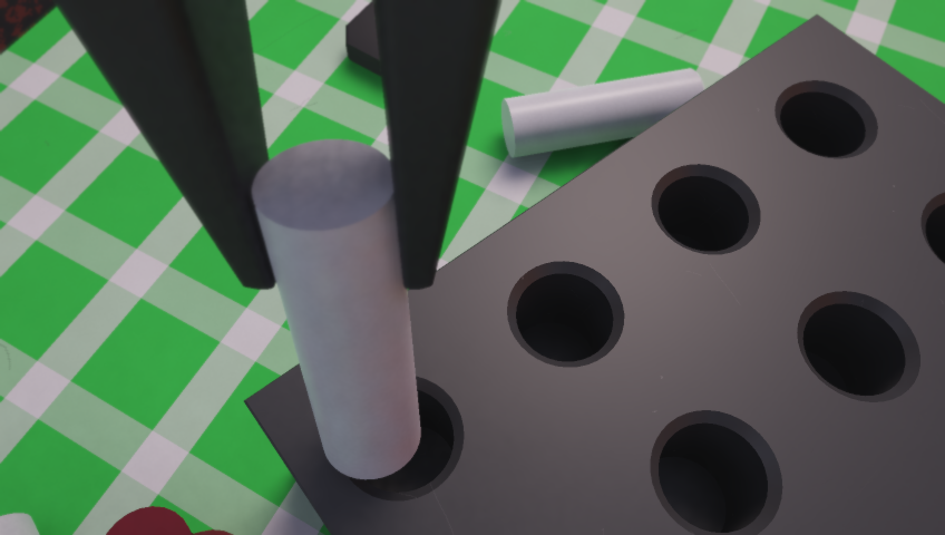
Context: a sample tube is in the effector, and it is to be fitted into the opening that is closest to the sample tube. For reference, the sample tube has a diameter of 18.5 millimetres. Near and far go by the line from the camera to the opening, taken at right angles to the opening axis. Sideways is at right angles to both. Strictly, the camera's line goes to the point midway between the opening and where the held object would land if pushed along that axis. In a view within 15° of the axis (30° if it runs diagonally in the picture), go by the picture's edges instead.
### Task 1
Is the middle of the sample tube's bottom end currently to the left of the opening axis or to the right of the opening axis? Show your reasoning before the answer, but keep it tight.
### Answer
Tip at [372, 437], opening at [400, 435]
Gap along the axis ≈ 2.3 mm
Pushed straight in, it lands at [373, 440]
Its miss has a component of 26.7 px to the left
Scale that way ≈ 5.26 px/mm
Offset = 26.7 / 5.26 = 5.1 mm
Answer: left

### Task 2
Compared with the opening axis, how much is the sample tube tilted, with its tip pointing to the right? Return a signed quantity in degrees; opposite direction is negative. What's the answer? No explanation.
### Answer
-6

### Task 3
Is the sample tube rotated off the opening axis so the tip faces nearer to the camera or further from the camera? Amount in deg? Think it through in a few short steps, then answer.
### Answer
If it were straight, the sample tube would be seen about 17° from end-on
It's seen about 32° from end-on
Its back end leans 32 - 17 = 15° further from the camera, so its tip points nearer to the camera
Answer: nearer, 15°

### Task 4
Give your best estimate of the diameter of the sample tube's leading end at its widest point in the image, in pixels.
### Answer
89 px

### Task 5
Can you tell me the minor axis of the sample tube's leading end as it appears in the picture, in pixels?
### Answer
75 px

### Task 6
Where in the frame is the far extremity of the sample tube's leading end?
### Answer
[359, 403]

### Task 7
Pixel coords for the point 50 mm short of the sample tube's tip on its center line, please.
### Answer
[337, 250]

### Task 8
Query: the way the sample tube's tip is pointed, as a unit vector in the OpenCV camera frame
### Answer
[0.00, 0.69, 0.72]

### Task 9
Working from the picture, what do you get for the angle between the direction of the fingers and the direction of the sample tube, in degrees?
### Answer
7°

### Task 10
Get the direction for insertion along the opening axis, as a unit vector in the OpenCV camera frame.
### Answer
[0.00, 0.48, 0.88]

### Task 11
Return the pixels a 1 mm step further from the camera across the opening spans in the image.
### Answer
5.0

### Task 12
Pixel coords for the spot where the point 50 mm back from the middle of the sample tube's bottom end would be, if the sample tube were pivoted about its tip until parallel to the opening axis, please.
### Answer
[327, 330]

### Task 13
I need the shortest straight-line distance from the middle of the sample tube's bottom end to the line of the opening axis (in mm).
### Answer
5.2 mm

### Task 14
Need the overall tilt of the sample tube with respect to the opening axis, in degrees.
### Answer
15°
